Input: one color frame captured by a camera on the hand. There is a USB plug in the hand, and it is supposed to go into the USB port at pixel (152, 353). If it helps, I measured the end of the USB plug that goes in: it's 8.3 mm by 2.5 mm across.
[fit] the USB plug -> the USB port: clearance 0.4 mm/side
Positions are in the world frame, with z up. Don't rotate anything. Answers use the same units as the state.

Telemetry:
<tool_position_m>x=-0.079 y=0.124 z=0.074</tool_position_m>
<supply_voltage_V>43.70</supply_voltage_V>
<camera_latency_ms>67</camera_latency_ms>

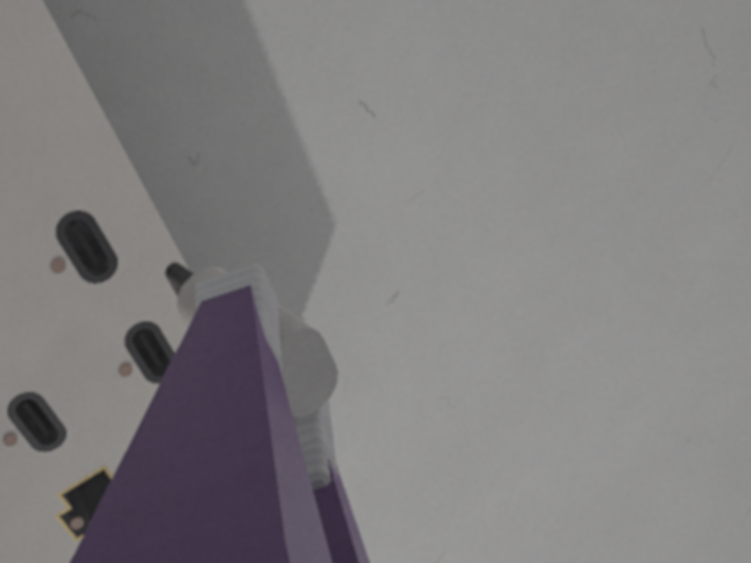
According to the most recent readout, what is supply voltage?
43.70 V
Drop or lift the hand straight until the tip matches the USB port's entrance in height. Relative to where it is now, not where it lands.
x=0.000 y=0.000 z=-0.009
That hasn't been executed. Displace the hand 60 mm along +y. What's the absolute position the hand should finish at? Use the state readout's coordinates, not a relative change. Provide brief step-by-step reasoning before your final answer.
Now at x=-0.079 y=0.124 z=0.074
Move by x=0.000 y=0.060 z=0.000
x: -0.079 + 0.000 = -0.079
y: 0.124 + 0.060 = 0.184
z: 0.074 + 0.000 = 0.074
=> x=-0.079 y=0.184 z=0.074
